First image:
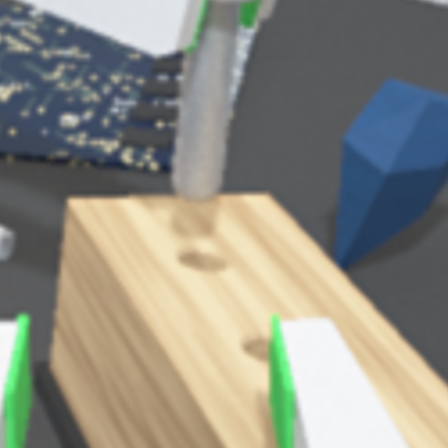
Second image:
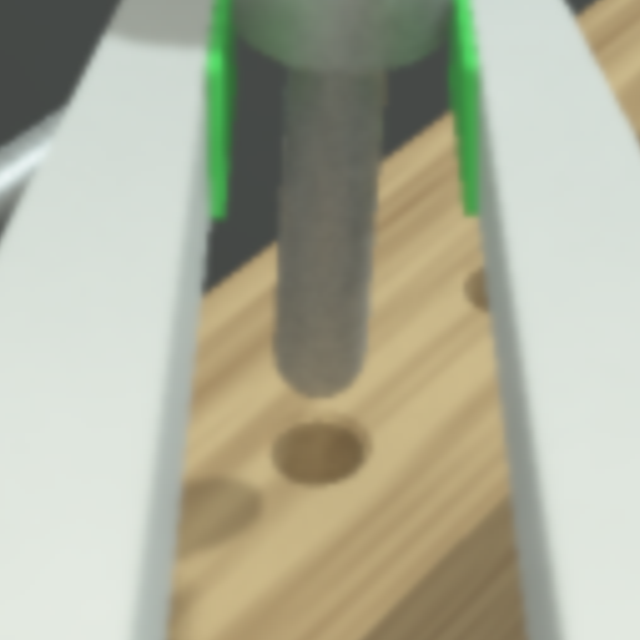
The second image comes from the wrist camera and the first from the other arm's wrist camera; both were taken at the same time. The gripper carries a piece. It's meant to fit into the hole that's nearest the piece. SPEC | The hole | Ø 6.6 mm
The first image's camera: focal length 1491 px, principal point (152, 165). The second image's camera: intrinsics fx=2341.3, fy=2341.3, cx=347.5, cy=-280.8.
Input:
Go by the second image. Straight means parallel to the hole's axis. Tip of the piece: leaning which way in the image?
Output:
Left
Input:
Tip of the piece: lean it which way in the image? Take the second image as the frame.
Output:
Right
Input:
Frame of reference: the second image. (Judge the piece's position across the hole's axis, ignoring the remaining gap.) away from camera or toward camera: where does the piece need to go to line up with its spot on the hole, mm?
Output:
away from camera, 2.5 mm
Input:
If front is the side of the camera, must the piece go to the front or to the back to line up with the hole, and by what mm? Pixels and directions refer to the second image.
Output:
To the back, 2.5 mm.
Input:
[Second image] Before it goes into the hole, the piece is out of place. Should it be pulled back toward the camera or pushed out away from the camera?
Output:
Pushed out
